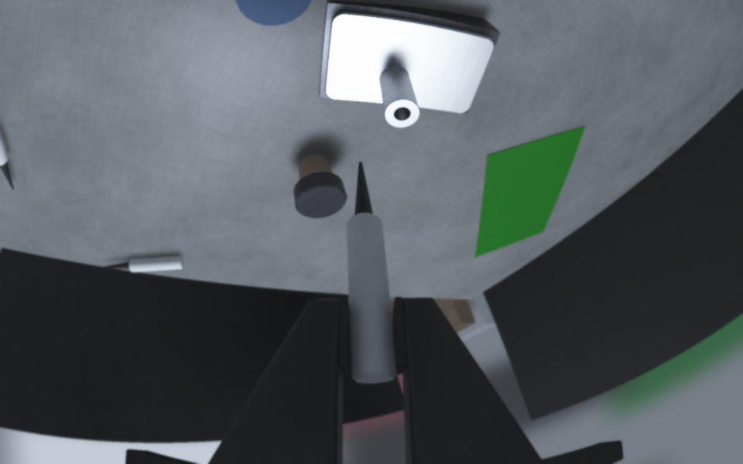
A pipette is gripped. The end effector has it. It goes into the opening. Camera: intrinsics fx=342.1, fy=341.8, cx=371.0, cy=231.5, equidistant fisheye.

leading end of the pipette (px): (360, 162)
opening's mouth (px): (402, 113)
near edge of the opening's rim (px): (401, 106)
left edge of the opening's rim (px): (393, 115)
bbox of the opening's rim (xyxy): [393, 106, 411, 121]
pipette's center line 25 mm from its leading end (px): (363, 215)
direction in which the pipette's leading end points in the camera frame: [-0.06, -0.82, 0.57]
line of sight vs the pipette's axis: 44°
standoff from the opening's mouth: 33.0 mm
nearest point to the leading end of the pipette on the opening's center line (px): (412, 164)
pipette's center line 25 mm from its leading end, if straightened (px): (363, 215)
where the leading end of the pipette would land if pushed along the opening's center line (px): (357, 111)

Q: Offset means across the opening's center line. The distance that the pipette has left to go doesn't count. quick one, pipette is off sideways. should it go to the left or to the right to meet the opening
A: to the right

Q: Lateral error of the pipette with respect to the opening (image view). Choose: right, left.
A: Left

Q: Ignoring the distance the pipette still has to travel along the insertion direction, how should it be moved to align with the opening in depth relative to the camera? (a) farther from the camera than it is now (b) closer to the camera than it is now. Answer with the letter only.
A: a

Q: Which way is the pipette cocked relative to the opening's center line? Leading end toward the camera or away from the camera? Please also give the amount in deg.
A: 0°

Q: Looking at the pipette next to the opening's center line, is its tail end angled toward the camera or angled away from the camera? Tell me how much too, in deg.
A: 0°
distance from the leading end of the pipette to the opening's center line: 20.1 mm
